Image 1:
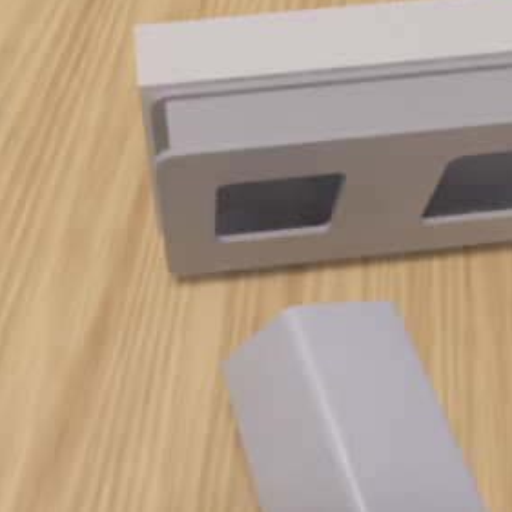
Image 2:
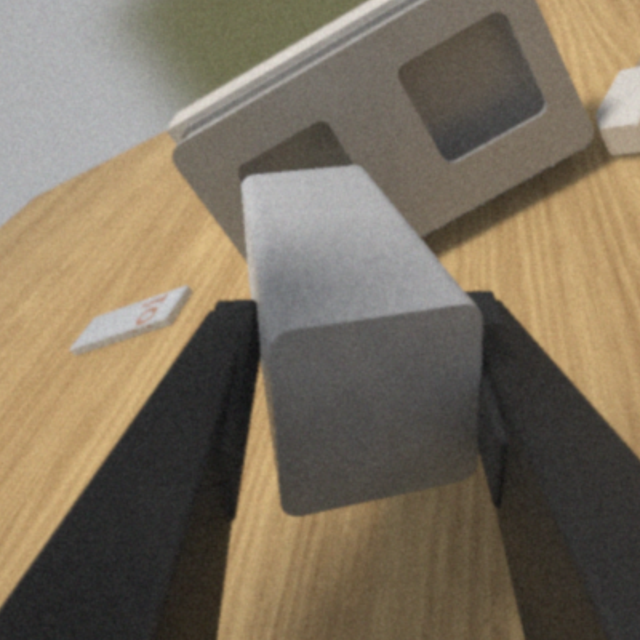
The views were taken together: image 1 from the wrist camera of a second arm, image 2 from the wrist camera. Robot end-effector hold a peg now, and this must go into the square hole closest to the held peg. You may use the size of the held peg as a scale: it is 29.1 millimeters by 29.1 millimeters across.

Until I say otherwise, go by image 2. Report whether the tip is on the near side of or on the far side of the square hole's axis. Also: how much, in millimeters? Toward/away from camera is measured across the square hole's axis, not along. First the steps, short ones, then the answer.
Image 2: tip at (307, 228), square hole at (306, 185)
Image 1: tip at (305, 333), square hole at (277, 210)
Let g be the gap along the axis, d the offset away from image 2's camera, and s the offset to the right in image 2
s ≈ 0.0 mm
In image 2 it looks 10.2 mm out along the axis: 0.39 g + 0.92 d = 10.2
In image 1 it looks 26.1 mm out along the axis: 0.89 g + 0.35 d + 0.28 s = 26.1
Solving: g = 30.0 mm, d = -1.6 mm
Answer: Near side, 1.6 mm
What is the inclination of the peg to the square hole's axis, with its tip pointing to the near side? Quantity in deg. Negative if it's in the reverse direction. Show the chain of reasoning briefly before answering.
Tip at (307, 228)
50 mm back along its center line: (354, 344)
If it were straight, that would be at (313, 370)
The difference has a component of 20.3 px to the near side
At about 5.12 px/mm, that's 20.3 / 5.12 = 4.0 mm
Its back end leans asin(4.0 / 50) = 5° that way, so its tip points to the far side
Answer: -5
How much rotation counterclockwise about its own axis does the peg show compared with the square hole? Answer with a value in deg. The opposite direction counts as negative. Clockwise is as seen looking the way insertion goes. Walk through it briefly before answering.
Across its tip, its midline runs from (245, 236) to (367, 221)
Matched to the square hole, that would run from (255, 262) to (359, 195)
So it's rolled about 29° clockwise
Answer: -29
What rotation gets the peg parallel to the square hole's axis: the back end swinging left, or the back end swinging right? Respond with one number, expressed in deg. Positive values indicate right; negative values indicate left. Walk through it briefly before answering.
Tip at (307, 228)
50 mm back along its center line: (354, 344)
If it were straight, that would be at (313, 370)
The difference has a component of 42.1 px right
At about 6.19 px/mm, that's 42.1 / 6.19 = 6.8 mm
Its back end leans asin(6.8 / 50) = 8° that way, so its tip points left
Answer: -8
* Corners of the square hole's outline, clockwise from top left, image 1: (215, 185), (348, 171), (330, 231), (215, 243)
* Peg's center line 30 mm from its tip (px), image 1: (361, 488)
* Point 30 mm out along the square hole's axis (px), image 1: (301, 336)
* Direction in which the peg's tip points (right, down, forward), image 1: [-0.26, -0.78, 0.57]
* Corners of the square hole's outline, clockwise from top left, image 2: (233, 169), (324, 117), (376, 200), (289, 249)
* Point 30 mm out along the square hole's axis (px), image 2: (308, 235)
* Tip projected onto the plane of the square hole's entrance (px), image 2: (305, 180)
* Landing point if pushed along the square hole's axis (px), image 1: (280, 206)
